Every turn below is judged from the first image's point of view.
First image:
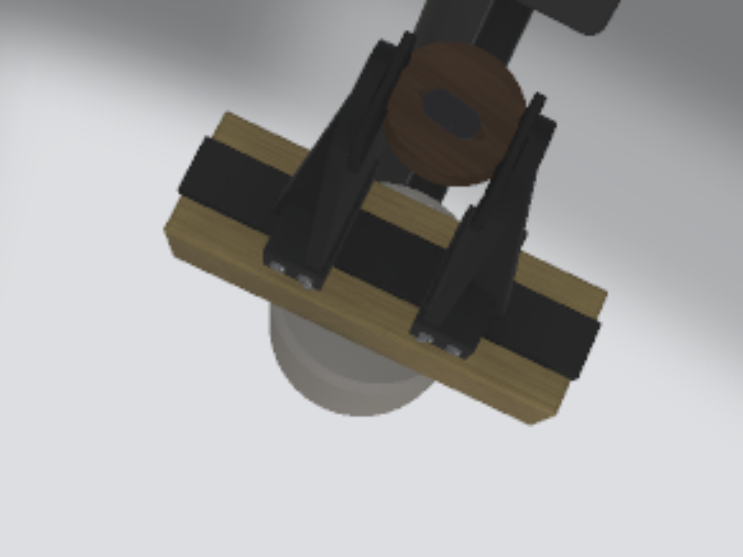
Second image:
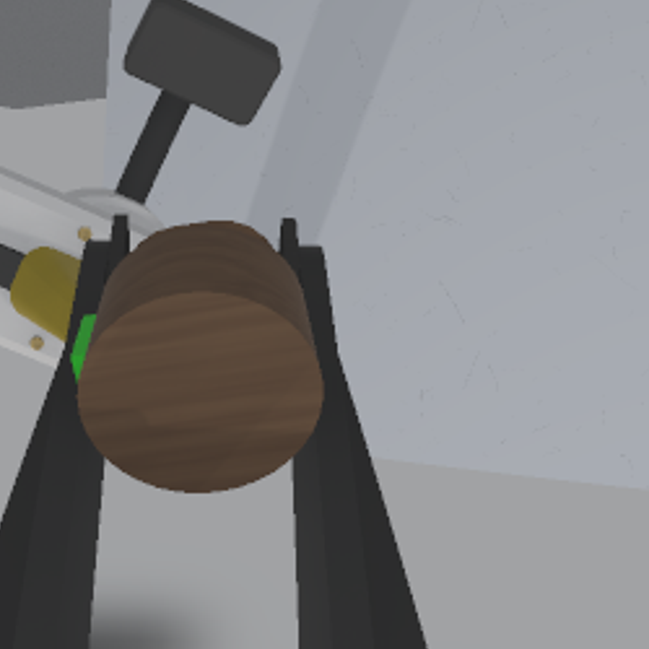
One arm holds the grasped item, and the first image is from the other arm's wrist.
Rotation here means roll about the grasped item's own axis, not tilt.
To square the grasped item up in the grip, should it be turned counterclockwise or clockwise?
counterclockwise

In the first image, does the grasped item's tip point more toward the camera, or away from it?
toward

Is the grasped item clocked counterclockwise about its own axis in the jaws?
no
